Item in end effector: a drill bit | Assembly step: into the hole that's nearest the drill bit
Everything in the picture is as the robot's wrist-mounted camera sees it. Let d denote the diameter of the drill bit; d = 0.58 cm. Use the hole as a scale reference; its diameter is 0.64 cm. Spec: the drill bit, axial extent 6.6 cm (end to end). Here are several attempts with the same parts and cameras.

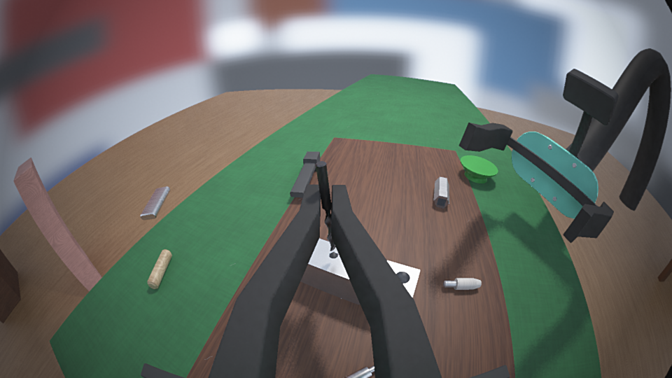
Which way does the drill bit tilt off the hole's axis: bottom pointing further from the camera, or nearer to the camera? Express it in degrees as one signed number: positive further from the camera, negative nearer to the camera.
0
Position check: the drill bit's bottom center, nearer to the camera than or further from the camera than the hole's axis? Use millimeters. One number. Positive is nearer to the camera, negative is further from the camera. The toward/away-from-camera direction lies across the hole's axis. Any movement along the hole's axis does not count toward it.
+3.9
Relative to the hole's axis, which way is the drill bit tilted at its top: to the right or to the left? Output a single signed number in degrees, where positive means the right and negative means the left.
-4
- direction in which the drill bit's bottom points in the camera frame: [0.10, 0.83, 0.55]

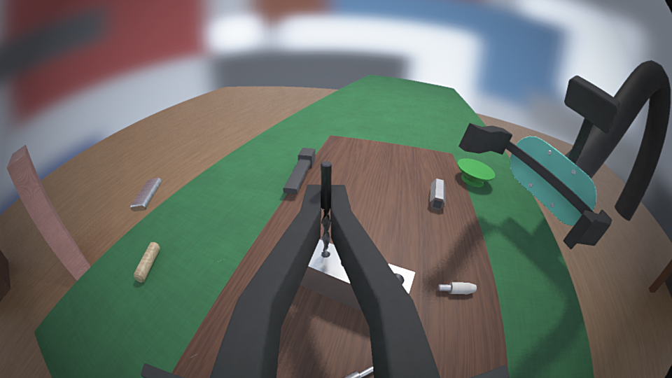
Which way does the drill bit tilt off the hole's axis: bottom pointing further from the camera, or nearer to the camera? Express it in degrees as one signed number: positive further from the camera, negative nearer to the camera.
0
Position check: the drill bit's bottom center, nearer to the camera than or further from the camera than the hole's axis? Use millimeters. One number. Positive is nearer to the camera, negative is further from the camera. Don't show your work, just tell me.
0.0
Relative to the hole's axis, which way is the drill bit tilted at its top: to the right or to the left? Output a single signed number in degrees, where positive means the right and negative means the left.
0
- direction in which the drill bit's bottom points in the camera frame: [-0.02, 0.83, 0.56]

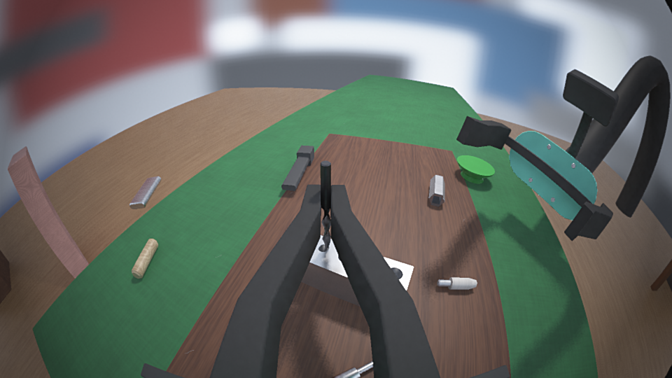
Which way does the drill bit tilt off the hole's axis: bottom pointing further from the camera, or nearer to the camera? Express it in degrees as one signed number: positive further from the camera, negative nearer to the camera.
0
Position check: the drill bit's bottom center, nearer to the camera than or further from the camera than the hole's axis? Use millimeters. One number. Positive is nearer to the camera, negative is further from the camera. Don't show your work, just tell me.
+2.2
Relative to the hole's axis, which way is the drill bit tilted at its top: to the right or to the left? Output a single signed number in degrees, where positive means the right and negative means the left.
-1
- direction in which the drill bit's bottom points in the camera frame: [0.00, 0.83, 0.55]

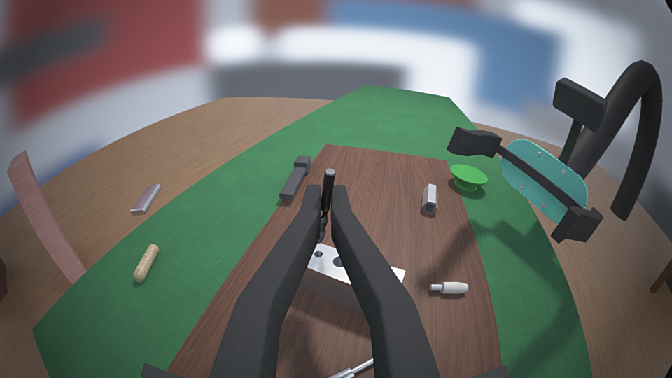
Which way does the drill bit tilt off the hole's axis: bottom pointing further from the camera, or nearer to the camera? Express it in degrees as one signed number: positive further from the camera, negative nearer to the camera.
+14
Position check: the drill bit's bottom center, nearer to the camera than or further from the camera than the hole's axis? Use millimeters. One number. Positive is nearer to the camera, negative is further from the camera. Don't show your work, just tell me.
-2.9
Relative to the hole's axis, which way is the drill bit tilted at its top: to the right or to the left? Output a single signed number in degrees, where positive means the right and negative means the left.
+4
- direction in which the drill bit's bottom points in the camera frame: [-0.10, 0.70, 0.71]

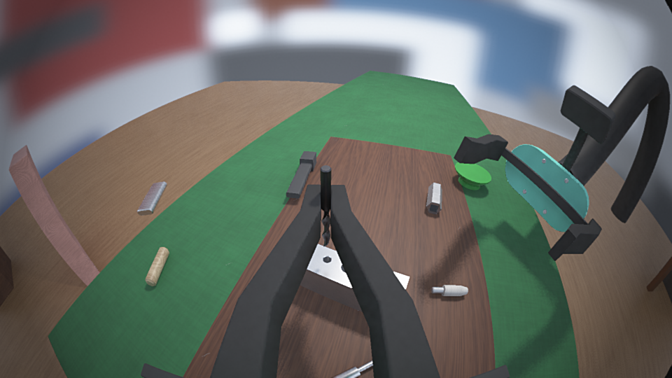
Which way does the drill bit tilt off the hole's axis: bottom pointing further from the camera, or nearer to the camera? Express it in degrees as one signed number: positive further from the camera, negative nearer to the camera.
+6
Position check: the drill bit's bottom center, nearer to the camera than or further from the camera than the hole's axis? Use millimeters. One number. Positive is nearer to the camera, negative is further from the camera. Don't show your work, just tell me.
+0.9
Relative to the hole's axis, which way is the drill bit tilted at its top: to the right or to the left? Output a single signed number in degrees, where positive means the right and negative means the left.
0
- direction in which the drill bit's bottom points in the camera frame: [-0.01, 0.75, 0.66]

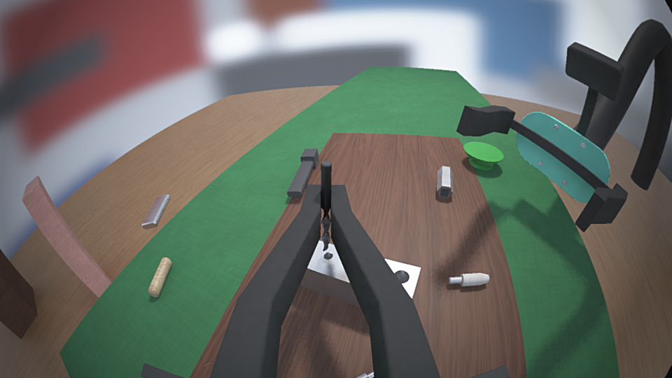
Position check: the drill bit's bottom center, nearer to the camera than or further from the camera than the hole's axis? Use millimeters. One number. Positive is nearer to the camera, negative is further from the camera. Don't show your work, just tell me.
-2.2
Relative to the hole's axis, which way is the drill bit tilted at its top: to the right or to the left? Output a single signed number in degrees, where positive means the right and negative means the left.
+7
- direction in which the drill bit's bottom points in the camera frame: [-0.02, 0.83, 0.56]

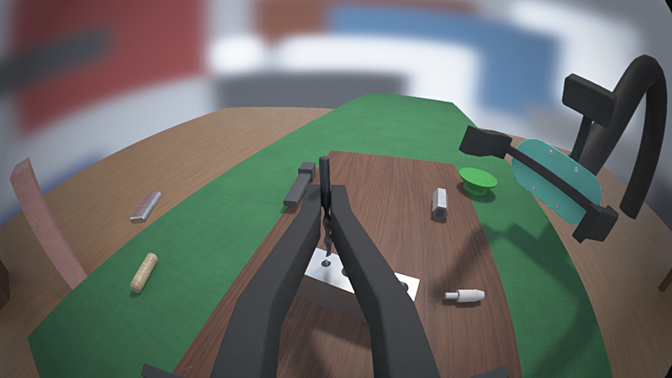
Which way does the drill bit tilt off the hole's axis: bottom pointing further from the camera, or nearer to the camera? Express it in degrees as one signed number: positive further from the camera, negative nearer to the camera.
-6
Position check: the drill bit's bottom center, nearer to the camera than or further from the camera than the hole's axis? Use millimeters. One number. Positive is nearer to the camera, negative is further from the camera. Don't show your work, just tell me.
-0.7
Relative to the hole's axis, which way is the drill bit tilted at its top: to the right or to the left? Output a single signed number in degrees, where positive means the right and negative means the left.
-2
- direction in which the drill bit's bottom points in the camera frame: [0.04, 0.92, 0.39]

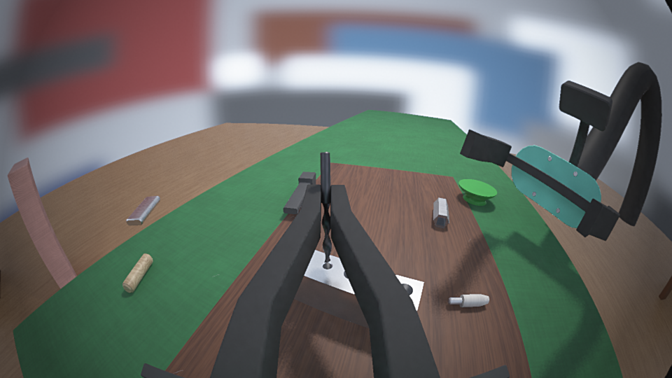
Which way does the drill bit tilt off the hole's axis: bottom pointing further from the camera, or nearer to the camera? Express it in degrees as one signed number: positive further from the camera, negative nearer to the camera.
-19
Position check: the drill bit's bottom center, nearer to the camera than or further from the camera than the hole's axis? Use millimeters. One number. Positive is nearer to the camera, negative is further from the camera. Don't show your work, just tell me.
+5.8
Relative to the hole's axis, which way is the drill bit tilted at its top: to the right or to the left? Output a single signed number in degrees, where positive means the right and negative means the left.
-2
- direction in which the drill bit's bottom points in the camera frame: [0.02, 0.99, 0.11]
